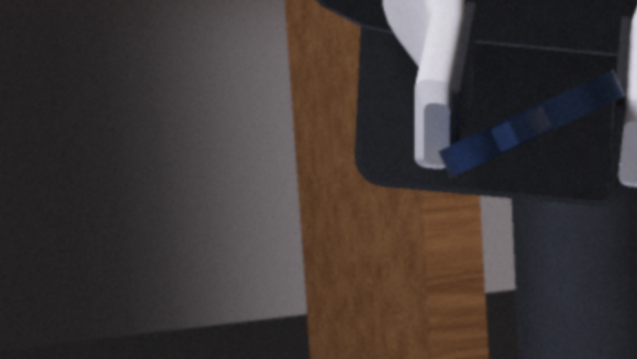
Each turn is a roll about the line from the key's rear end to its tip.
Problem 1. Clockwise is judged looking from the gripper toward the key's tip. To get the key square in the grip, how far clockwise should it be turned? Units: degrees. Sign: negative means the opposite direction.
-30
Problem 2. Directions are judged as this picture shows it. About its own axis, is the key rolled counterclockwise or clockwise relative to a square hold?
counterclockwise
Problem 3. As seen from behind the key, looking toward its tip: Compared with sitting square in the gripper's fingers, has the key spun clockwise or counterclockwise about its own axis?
clockwise
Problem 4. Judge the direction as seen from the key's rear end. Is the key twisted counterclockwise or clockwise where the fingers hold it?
clockwise
